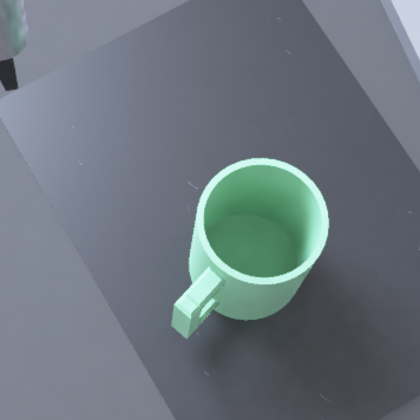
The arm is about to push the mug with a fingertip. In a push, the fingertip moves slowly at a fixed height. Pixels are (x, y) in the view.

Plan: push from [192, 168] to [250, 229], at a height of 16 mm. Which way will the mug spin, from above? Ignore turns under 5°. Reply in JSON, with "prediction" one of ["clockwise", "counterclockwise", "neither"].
{"prediction": "clockwise"}
